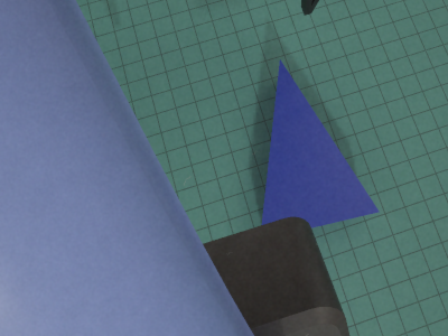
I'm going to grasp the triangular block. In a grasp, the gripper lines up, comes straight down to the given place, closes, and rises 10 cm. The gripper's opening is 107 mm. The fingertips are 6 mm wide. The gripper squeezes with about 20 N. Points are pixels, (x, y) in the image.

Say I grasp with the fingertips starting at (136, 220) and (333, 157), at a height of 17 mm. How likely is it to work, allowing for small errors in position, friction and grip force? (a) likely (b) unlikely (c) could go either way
b
